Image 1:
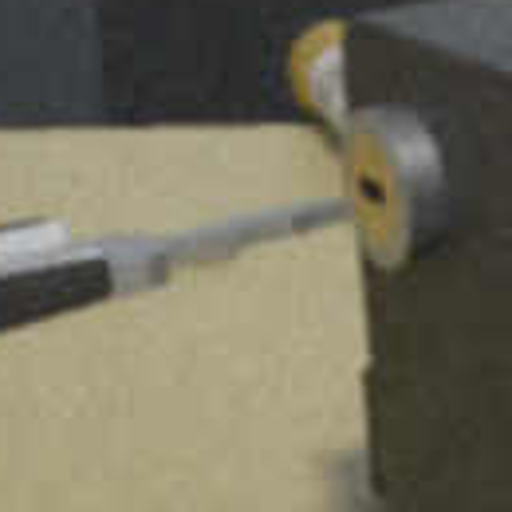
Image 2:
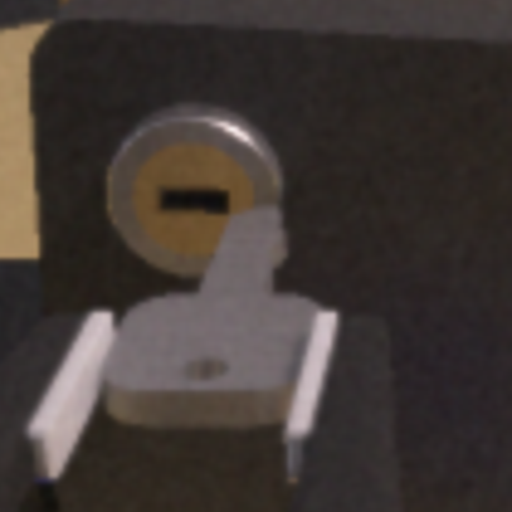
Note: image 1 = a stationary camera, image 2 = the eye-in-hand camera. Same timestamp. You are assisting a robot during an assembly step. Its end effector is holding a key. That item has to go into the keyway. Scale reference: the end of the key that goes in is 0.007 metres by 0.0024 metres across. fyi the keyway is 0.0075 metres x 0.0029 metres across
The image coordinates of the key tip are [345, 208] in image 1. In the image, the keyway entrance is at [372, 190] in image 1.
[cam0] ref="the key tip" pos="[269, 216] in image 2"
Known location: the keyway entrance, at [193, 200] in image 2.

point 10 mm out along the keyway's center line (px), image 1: [293, 206]
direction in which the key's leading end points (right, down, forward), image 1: [0.94, -0.20, 0.29]
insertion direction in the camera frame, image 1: [0.91, -0.14, 0.39]
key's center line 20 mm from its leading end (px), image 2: [238, 301]
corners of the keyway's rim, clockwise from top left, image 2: [158, 186], [228, 189], [228, 214], [159, 211]
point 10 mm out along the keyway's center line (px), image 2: [184, 232]
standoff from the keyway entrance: 7.1 mm
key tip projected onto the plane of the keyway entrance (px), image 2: [272, 194]
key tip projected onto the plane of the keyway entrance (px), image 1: [402, 196]
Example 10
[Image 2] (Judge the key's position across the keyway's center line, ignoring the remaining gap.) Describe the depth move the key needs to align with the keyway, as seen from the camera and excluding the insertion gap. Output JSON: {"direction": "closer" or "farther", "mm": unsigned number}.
{"direction": "farther", "mm": 2.7}
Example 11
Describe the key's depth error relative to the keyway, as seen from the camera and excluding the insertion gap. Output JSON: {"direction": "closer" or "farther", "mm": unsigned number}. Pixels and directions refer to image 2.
{"direction": "closer", "mm": 2.7}
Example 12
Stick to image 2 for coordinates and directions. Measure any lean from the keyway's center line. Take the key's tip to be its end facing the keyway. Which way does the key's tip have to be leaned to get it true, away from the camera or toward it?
Away
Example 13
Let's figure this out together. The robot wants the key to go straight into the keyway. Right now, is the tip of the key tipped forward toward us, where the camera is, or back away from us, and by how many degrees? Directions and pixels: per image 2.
Forward toward us, 5 degrees.
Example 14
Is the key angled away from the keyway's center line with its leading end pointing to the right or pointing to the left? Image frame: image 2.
right
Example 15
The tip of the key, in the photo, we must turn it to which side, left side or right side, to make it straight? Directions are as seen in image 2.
left
